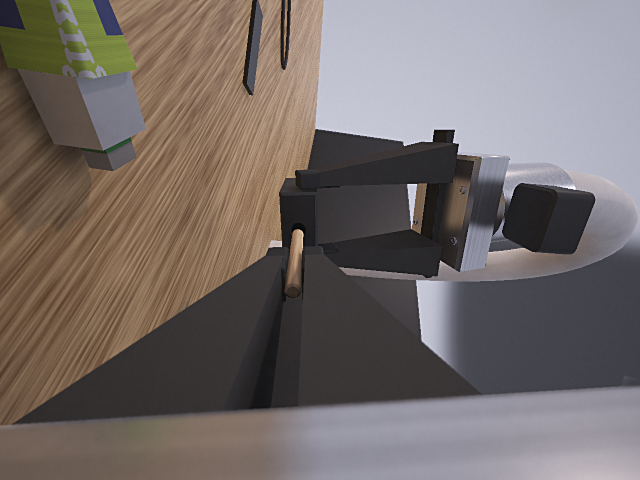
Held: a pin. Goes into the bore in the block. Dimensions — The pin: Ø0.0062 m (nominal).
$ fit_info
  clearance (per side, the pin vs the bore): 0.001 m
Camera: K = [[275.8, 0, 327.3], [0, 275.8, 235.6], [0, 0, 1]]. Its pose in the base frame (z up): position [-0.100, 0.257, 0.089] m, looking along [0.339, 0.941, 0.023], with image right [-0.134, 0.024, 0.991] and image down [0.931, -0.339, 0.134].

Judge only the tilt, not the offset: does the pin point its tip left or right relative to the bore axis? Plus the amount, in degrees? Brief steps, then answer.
Tip at (297, 233)
50 mm back along its center line: (294, 276)
If it were straight, that would be at (294, 276)
The difference has a component of 0.0 px left
At about 2.53 px/mm, that's 0.0 / 2.53 = 0.0 mm
Its rear end leans asin(0.0 / 50) = 0° that way
Final answer: 0 deg
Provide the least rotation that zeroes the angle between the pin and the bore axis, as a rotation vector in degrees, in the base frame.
[0, 0, 0]
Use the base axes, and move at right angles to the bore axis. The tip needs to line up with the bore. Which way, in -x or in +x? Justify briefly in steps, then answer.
Move right ≈ 0.0 mm, along [-0.02, 0.10, 1.00]
Move away from the camera ≈ -1.7 mm, along [1.00, 0.00, 0.02]
x: 0.0 × -0.02 + -1.7 × 1.0 = -1.7 mm
Final answer: -x
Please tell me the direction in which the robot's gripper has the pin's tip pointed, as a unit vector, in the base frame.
[0.00, 1.00, -0.10]
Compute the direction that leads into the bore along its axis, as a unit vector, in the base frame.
[0.00, 1.00, -0.10]
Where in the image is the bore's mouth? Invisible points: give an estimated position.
(298, 230)
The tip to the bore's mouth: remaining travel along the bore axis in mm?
1.2 mm
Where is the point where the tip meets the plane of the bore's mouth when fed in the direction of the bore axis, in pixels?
(297, 233)
